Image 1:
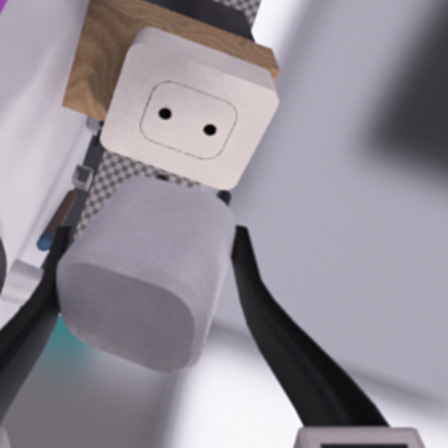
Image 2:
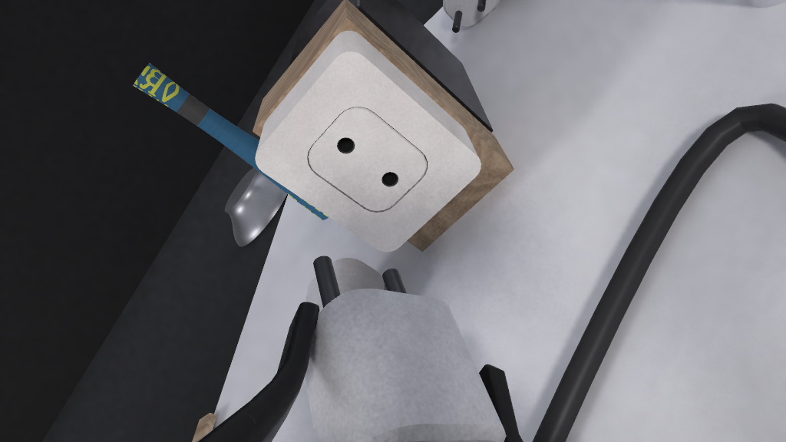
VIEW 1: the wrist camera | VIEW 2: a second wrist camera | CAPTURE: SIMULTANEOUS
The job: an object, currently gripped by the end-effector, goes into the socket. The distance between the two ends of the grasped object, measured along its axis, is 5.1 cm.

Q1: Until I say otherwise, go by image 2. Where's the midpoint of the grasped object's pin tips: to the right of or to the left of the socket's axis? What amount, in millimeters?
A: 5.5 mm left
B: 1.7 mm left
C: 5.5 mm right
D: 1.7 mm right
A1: A
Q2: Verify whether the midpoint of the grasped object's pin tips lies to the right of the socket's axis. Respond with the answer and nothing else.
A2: no
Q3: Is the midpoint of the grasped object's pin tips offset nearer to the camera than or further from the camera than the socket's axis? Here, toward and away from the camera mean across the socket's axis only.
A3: further
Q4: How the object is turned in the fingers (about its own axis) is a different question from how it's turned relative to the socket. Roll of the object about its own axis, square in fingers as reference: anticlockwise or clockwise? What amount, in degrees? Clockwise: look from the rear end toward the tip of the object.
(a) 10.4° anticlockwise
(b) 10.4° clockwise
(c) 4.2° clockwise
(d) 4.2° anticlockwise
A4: c
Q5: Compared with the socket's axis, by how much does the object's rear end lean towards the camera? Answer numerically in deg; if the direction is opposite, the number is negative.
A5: -8.6
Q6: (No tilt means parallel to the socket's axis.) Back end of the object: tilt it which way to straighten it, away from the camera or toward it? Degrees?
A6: Toward the camera, 8.6°
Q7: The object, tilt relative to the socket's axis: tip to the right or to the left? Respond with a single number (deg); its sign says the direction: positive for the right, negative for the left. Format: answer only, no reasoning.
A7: -10.1
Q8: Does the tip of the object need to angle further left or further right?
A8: Further right
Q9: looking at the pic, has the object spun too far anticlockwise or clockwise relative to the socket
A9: anticlockwise
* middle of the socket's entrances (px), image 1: (187,121)
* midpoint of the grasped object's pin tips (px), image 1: (192,187)
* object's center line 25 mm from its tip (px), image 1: (165,238)
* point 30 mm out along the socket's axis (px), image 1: (182,161)
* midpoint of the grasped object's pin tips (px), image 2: (357,267)
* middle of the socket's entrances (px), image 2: (368,163)
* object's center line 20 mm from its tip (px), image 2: (377,332)
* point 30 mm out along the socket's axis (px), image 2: (374,213)
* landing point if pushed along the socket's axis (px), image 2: (352,169)
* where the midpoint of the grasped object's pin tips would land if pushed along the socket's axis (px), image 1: (198,112)
